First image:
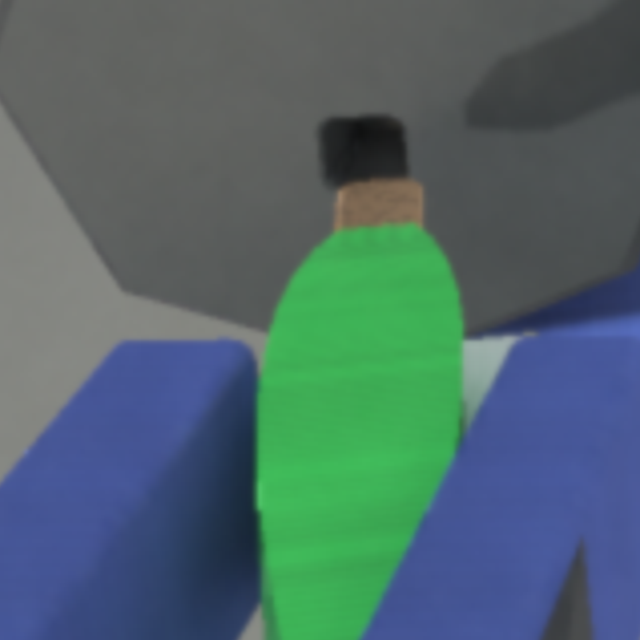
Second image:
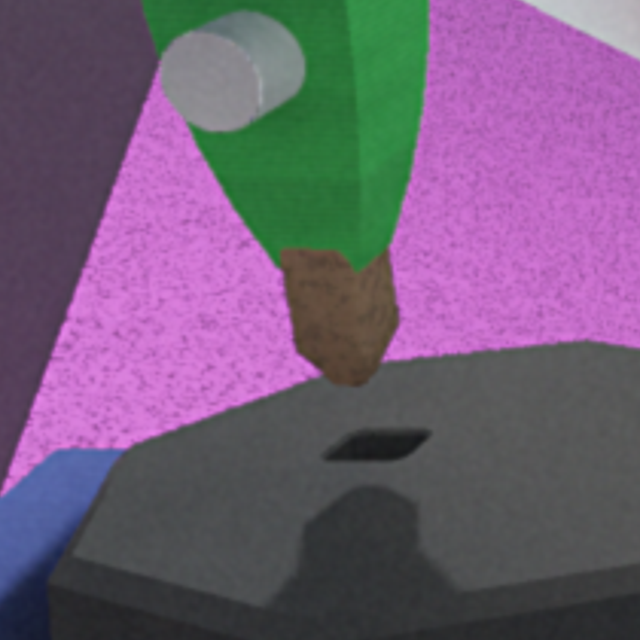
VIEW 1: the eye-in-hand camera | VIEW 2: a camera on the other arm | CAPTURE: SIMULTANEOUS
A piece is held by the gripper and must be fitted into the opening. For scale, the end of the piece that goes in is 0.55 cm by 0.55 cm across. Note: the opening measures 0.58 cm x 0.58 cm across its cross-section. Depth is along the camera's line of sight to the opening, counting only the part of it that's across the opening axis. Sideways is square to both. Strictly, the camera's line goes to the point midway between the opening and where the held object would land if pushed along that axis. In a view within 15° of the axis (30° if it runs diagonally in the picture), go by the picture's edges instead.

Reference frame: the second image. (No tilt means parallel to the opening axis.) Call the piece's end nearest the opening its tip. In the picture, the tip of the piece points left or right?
right
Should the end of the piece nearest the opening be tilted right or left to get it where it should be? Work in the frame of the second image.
left
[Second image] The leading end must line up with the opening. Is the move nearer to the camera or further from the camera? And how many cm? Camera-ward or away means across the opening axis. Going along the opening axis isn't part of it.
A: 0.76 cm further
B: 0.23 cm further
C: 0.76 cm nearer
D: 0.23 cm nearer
B
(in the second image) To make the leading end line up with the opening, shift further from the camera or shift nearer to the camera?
further
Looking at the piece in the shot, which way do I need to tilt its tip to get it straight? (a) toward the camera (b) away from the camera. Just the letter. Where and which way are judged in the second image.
a
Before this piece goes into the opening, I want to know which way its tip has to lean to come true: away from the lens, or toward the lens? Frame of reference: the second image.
Toward the lens
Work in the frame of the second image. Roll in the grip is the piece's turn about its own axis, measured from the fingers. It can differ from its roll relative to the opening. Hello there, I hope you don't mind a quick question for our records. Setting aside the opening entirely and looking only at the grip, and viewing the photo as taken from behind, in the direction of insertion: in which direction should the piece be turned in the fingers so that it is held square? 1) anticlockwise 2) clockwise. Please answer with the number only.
1
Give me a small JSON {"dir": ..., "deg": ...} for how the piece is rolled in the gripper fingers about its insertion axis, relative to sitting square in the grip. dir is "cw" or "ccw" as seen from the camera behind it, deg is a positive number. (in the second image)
{"dir": "cw", "deg": 5.6}
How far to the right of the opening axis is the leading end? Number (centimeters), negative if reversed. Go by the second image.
-0.12
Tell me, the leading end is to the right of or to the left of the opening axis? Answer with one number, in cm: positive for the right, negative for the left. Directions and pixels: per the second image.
-0.12
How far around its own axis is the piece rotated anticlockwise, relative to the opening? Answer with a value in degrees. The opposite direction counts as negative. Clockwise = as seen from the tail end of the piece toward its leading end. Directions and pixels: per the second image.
-3.5
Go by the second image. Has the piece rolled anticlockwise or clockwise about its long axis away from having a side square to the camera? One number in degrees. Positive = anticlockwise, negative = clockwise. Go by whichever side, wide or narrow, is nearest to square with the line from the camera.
-31.7
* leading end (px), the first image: [382, 194]
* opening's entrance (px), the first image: [364, 154]
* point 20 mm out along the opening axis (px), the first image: [286, 309]
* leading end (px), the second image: [355, 377]
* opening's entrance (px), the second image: [377, 444]
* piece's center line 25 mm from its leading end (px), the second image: [300, 36]
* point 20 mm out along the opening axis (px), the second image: [363, 172]
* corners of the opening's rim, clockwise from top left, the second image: [317, 460], [356, 429], [434, 430], [399, 460]
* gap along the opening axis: 0.59 cm
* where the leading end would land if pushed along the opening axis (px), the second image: [360, 458]
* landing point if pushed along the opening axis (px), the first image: [401, 153]
